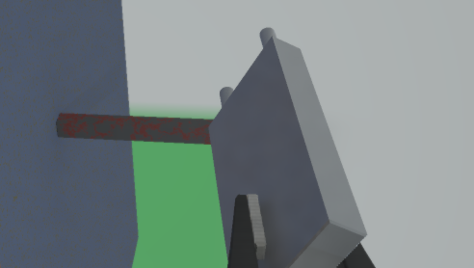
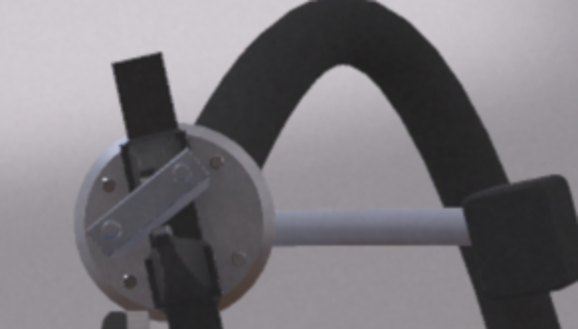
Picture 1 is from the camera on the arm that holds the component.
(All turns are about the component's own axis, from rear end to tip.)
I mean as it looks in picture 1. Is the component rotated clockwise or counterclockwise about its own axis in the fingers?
Clockwise
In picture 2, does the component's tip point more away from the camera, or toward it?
Toward
